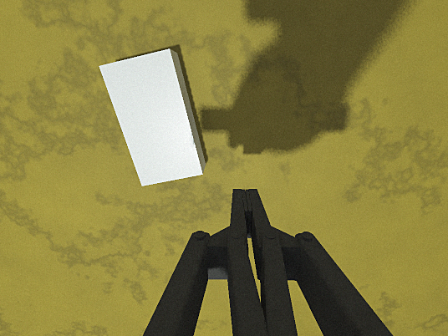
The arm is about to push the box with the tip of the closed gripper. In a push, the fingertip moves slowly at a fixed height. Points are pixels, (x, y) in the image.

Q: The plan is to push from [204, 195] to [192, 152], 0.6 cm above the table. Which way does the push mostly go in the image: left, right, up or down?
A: up

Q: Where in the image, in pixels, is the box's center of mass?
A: [159, 121]

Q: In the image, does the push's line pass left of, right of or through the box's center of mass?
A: Right of it

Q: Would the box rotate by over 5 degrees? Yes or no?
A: Yes
